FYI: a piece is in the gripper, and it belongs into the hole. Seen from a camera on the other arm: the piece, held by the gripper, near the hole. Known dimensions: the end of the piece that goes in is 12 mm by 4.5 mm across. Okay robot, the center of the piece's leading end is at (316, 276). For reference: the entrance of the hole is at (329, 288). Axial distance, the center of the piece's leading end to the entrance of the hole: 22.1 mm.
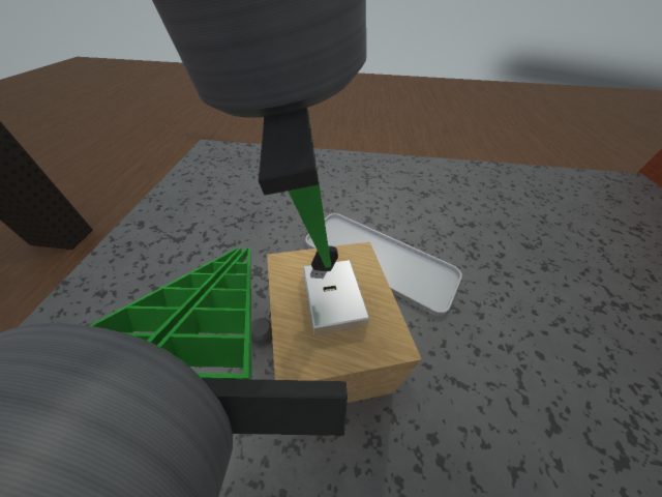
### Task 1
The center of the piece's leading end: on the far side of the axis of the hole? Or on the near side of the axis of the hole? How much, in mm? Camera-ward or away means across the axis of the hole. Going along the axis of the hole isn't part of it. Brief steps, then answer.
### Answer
Tip at (316, 276), hole at (329, 288)
Gap along the axis ≈ 22.1 mm
Pushed straight in, it lands at (316, 290)
Its miss has a component of 3.1 px to the near side
Scale that way ≈ 0.89 px/mm
Offset = 3.1 / 0.89 = 3.5 mm
=> 3.5 mm to the near side

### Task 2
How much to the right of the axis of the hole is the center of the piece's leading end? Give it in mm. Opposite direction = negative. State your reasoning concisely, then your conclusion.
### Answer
Tip at (316, 276), hole at (329, 288)
Gap along the axis ≈ 22.1 mm
Pushed straight in, it lands at (316, 290)
Its miss has a component of 13.3 px left
Scale that way ≈ 1.06 px/mm
Offset = 13.3 / 1.06 = 12.5 mm
=> -12.5

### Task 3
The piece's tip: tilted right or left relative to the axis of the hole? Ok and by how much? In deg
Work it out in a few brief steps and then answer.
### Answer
Tip at (316, 276)
30 mm back along its center line: (328, 251)
If it were straight, that would be at (316, 253)
The difference has a component of 11.8 px right
At about 1.26 px/mm, that's 11.8 / 1.26 = 9.4 mm
Its rear end leans asin(9.4 / 30) = 18° that way, so its tip points left
=> 18° left

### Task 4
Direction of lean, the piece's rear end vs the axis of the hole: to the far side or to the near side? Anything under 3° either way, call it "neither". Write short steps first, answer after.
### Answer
Tip at (316, 276)
30 mm back along its center line: (328, 251)
If it were straight, that would be at (316, 253)
The difference has a component of 4.4 px to the far side
At about 0.93 px/mm, that's 4.4 / 0.93 = 4.7 mm
Its rear end leans asin(4.7 / 30) = 9° that way, so its tip points to the near side
=> Far side

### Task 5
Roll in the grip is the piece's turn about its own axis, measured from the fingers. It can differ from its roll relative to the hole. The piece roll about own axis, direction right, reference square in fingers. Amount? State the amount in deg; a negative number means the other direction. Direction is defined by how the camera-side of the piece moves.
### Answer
4

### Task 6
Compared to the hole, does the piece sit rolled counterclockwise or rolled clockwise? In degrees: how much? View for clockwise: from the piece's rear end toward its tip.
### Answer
1° counterclockwise

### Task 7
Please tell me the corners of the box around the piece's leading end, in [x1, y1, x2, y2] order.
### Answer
[309, 274, 323, 279]

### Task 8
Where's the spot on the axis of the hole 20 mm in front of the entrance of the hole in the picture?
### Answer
(330, 275)

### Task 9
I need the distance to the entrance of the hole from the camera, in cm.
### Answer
24.7 cm

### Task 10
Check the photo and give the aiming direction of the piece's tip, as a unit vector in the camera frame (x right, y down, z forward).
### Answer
[-0.34, 0.73, 0.59]
